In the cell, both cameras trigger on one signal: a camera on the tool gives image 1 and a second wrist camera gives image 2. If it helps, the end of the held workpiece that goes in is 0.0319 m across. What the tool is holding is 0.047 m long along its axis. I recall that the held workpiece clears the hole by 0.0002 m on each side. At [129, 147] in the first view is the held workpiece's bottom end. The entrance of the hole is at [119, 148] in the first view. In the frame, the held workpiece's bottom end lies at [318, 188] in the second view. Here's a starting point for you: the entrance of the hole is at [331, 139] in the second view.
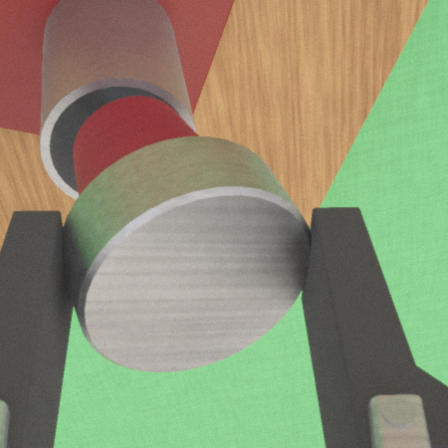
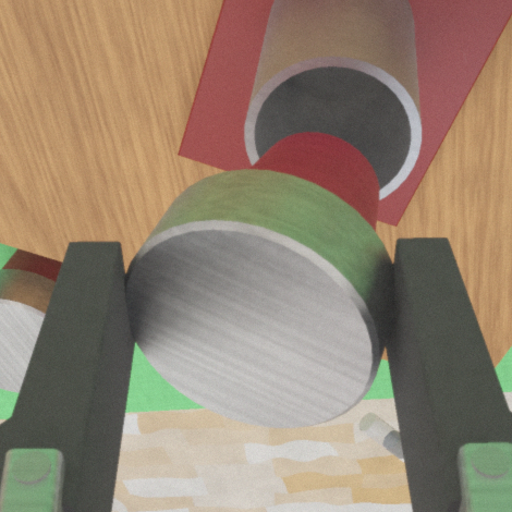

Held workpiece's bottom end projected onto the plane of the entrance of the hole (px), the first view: [127, 125]
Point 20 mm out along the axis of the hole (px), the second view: [327, 194]
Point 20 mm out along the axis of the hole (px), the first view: [125, 201]
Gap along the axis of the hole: 0.0089 m
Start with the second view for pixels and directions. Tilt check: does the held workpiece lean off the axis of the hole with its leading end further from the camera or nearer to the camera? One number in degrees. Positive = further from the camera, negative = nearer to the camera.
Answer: 1
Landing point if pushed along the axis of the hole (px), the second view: [320, 164]
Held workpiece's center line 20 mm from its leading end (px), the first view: [157, 202]
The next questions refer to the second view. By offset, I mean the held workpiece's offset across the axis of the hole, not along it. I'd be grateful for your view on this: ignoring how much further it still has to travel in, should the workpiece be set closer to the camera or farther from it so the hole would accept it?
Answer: closer
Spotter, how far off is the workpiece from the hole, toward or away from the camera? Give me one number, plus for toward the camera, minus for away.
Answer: -6.1 mm
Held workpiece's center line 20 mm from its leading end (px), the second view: [290, 244]
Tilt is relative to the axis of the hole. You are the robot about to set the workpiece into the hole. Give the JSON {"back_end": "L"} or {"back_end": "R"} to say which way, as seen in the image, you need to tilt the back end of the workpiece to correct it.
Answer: {"back_end": "R"}
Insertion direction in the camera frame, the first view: [-0.12, -0.68, 0.72]
